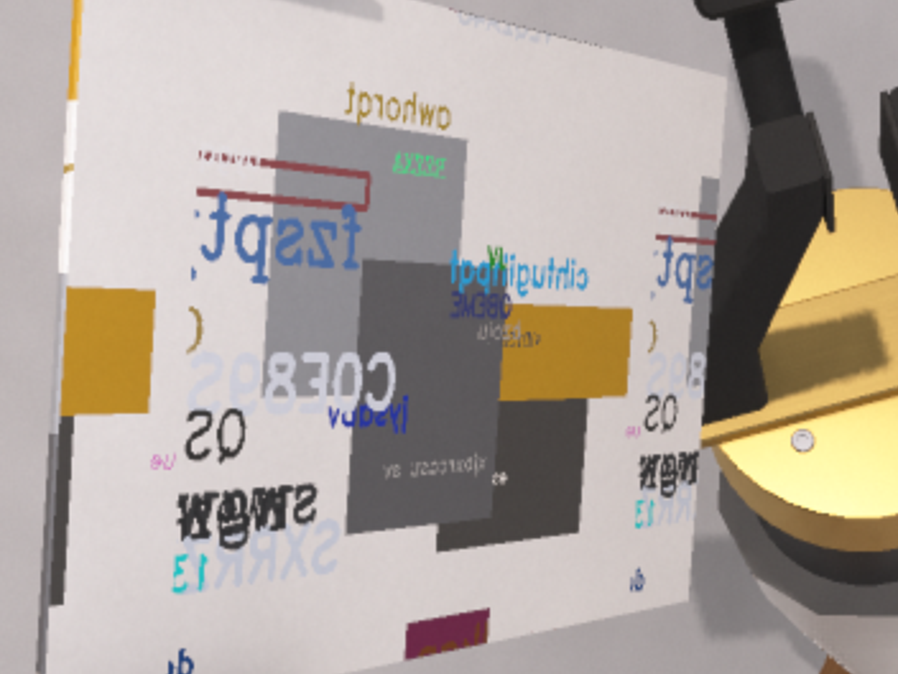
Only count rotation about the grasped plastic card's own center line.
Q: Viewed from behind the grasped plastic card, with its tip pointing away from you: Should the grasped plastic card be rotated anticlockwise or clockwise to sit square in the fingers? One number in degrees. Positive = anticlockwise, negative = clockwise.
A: 4

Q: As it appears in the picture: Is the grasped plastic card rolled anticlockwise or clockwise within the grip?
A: Clockwise

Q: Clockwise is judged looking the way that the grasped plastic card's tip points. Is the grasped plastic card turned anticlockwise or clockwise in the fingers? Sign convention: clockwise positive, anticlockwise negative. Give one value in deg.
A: 4

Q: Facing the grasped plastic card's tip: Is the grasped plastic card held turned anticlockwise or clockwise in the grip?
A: Anticlockwise
